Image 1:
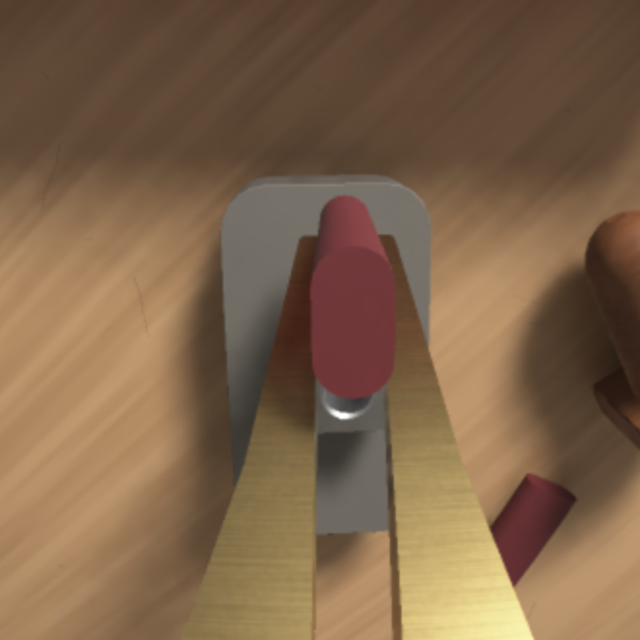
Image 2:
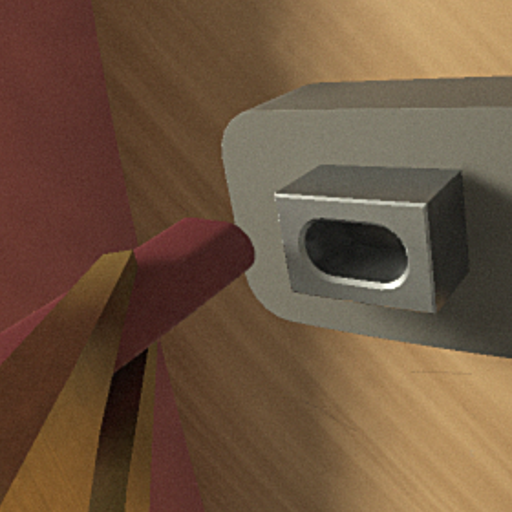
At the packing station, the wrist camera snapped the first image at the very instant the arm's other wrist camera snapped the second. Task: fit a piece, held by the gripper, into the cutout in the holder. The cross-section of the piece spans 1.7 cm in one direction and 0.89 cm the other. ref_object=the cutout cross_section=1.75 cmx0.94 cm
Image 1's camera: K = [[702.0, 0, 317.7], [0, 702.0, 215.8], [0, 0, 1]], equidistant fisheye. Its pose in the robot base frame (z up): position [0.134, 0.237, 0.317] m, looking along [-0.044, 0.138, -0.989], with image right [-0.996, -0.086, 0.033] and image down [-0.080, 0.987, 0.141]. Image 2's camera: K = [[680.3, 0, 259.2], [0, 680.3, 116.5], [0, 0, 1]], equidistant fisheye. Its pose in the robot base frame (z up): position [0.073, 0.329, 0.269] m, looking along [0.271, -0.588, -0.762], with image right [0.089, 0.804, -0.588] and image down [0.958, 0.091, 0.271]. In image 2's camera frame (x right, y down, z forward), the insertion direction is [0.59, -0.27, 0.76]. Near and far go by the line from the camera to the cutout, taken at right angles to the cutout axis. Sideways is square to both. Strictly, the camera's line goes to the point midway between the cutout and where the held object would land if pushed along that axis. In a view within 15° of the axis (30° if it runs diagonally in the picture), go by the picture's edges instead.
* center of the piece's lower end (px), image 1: [345, 242]
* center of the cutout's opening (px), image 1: [348, 373]
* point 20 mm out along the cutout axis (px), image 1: [357, 416]
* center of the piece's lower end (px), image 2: [214, 243]
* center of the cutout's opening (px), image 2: [351, 253]
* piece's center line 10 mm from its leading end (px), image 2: [174, 271]
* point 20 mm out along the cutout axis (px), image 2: [273, 320]
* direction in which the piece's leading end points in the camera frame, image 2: [0.59, -0.32, 0.74]
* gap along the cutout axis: 1.6 mm
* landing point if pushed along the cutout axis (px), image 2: [220, 239]
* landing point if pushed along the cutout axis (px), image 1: [344, 241]

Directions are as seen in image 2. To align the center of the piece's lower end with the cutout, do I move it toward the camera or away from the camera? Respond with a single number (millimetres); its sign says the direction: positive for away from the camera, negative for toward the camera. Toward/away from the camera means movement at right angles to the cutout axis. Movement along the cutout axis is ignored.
-21.3

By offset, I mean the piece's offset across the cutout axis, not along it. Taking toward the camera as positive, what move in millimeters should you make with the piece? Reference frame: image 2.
21.3 mm

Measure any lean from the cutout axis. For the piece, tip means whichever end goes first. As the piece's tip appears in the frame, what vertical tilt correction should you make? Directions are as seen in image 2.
Tip tilted down

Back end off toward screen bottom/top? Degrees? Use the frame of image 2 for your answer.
Toward screen bottom, 2°

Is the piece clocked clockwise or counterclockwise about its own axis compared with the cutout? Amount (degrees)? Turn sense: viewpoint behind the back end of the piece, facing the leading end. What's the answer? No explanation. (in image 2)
0 deg

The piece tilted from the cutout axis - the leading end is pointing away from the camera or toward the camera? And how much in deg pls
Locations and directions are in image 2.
toward, 2 deg

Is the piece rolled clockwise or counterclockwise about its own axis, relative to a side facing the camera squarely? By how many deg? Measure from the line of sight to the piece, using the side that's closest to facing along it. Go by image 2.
clockwise, 32 deg

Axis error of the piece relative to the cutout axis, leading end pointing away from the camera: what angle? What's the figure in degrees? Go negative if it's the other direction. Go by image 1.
1

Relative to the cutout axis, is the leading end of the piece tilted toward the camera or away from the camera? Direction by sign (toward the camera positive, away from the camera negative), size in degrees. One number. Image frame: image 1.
-1
